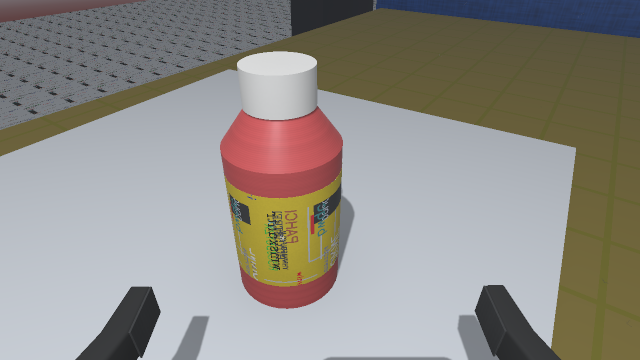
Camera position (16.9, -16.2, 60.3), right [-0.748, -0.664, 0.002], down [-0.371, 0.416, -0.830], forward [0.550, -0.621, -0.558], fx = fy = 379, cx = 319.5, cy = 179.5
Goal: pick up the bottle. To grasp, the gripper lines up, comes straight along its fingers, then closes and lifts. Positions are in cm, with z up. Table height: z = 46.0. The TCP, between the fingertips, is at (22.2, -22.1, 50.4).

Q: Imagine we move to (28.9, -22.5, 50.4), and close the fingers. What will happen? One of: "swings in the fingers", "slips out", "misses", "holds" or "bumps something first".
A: bumps something first
